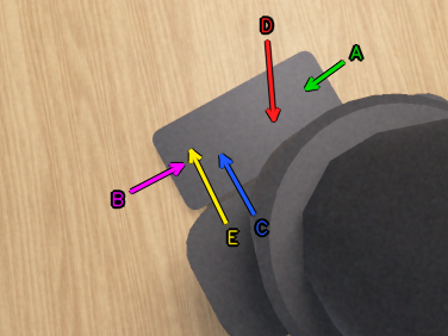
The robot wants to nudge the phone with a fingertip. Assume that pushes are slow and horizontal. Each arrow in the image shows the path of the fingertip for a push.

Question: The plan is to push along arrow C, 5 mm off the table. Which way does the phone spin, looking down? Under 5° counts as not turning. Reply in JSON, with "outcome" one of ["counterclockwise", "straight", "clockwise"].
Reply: {"outcome": "clockwise"}

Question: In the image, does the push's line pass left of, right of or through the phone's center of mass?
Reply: Left of it

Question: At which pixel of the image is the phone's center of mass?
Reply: (251, 129)

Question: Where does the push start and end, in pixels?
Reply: From (253, 213) to (221, 156)
